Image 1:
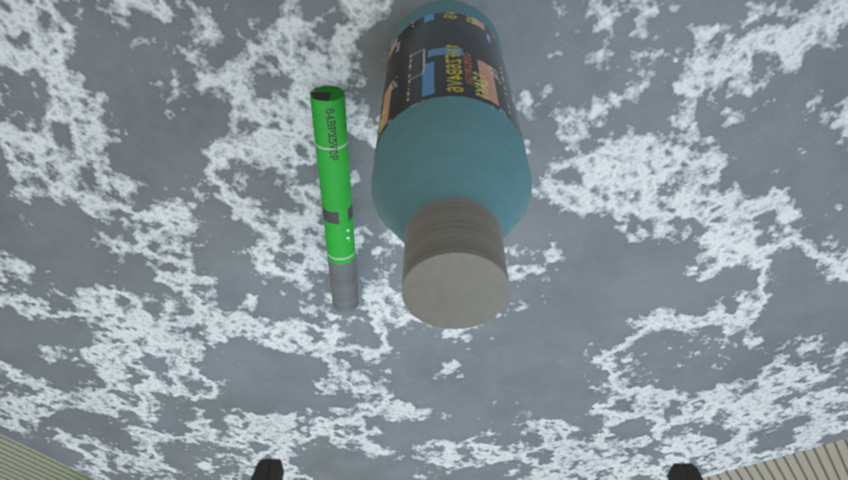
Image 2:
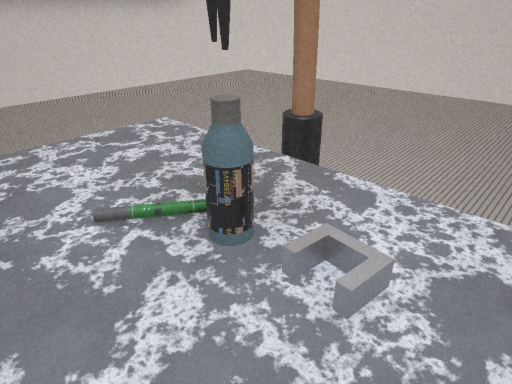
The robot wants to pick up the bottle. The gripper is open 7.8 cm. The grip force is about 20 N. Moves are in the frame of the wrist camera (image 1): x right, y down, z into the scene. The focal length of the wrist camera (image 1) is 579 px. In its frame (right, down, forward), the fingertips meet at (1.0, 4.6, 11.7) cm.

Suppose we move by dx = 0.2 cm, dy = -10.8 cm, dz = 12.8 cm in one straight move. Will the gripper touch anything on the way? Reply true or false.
true

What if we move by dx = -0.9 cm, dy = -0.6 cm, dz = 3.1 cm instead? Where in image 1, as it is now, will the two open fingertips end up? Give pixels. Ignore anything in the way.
(279, 392) and (583, 395)

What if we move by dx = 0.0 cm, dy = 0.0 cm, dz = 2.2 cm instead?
(305, 428) and (629, 431)

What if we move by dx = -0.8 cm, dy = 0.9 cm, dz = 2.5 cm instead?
(276, 459) and (594, 463)

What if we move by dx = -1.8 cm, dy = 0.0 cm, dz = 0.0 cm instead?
(194, 463) and (579, 468)

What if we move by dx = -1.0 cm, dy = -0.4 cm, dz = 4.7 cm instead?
(289, 385) and (564, 388)

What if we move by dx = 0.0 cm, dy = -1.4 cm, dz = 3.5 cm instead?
(315, 358) and (612, 361)
